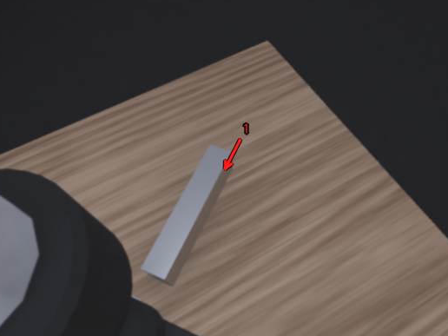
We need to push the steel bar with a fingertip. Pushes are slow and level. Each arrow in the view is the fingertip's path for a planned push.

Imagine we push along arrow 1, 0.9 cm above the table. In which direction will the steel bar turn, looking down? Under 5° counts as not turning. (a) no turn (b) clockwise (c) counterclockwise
a
